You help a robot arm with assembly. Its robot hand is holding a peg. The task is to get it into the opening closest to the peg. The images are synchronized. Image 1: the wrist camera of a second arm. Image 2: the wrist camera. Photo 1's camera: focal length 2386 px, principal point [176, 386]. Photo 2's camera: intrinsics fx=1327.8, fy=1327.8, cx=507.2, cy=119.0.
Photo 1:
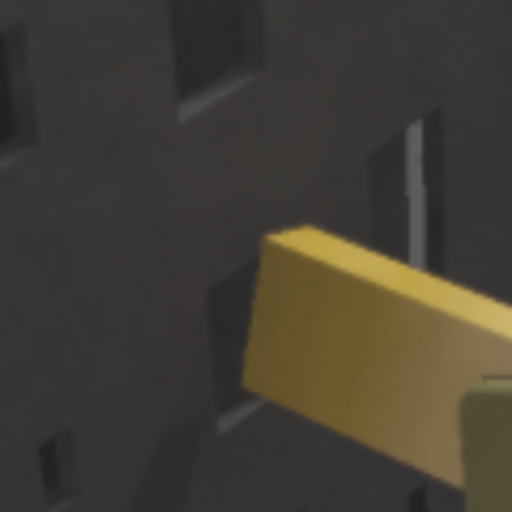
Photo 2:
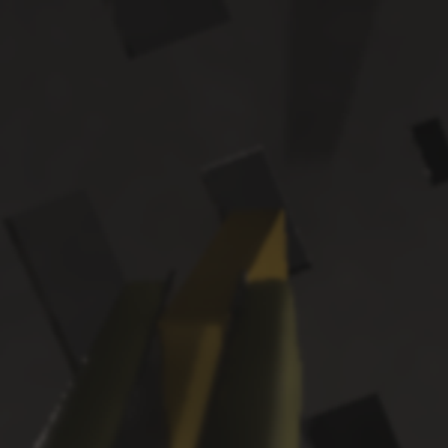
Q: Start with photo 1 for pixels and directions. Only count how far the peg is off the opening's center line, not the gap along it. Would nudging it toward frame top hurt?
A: Yes
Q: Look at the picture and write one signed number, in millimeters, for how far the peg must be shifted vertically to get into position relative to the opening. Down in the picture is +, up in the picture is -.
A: +4 mm
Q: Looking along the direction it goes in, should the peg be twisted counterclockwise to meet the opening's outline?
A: Yes.
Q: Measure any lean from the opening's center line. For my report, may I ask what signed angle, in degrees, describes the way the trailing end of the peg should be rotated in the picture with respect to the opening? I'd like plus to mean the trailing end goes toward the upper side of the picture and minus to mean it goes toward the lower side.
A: -2°
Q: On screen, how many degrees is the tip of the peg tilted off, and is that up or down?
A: 2°, down
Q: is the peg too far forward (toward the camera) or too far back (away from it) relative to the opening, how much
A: too far forward, 3 mm
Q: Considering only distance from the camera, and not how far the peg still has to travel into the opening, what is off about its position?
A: It is too close to the camera
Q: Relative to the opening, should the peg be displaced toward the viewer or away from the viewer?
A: Away from the viewer
